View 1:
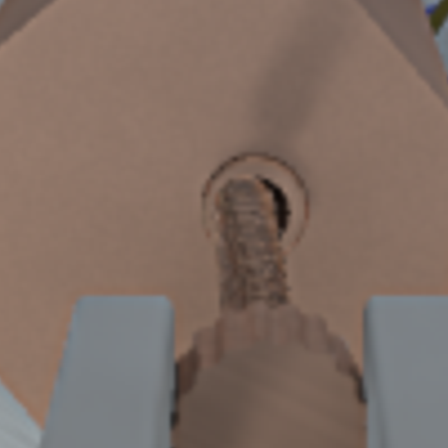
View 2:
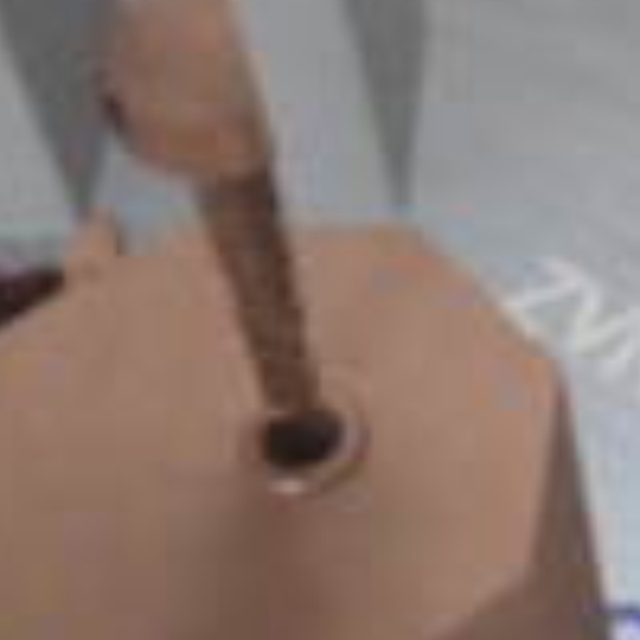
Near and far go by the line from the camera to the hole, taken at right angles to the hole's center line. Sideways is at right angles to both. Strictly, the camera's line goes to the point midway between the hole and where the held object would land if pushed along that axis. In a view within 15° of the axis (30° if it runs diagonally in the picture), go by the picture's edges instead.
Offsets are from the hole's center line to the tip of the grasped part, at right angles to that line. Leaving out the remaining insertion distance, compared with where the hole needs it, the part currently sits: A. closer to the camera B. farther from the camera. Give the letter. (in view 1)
A

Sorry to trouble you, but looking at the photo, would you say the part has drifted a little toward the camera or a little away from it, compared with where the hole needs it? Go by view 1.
toward

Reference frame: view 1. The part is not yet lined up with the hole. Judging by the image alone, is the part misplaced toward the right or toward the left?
Toward the left

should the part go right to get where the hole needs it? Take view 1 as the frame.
yes

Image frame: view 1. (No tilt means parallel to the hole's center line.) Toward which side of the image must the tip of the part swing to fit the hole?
Right

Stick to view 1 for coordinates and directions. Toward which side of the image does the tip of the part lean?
Left

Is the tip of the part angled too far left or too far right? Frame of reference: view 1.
Too far left
